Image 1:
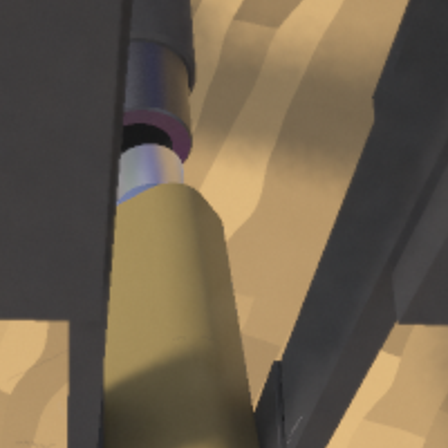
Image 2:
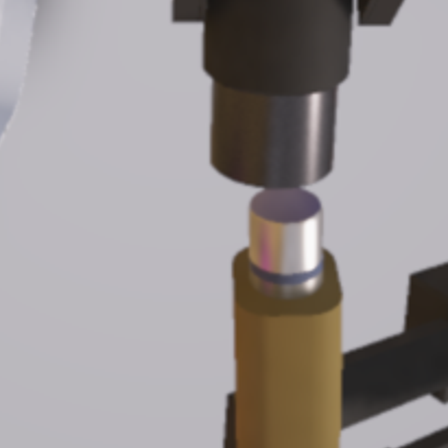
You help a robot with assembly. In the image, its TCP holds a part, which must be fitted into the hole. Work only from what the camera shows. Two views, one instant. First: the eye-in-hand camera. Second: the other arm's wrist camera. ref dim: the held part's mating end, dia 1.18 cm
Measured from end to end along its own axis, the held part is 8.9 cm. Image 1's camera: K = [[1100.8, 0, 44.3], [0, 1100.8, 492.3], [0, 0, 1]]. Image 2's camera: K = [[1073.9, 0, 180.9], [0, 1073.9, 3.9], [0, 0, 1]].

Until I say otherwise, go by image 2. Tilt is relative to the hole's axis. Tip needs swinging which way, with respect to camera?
Away from the camera.
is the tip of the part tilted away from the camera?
no
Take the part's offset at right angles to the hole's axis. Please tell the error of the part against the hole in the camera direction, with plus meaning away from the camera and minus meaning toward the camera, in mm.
+3.4 mm
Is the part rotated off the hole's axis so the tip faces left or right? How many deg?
3 deg left
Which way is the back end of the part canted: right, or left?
It's canted right.
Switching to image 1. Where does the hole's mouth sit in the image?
(137, 149)
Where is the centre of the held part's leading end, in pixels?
(146, 170)
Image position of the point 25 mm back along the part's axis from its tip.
(160, 288)
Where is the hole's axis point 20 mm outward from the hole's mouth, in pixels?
(141, 244)
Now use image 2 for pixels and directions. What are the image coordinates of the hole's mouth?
(271, 163)
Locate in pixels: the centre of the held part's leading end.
(285, 204)
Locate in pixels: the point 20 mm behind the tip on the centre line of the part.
(286, 309)
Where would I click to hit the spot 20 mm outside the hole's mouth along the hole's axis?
(265, 280)
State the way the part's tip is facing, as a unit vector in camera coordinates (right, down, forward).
[-0.04, -0.93, -0.35]
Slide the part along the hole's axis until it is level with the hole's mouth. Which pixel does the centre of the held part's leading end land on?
(287, 155)
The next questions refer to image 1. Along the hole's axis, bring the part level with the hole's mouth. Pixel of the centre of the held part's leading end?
(144, 131)
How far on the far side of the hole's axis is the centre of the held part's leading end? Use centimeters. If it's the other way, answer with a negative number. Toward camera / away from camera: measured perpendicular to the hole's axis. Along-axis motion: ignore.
-0.40
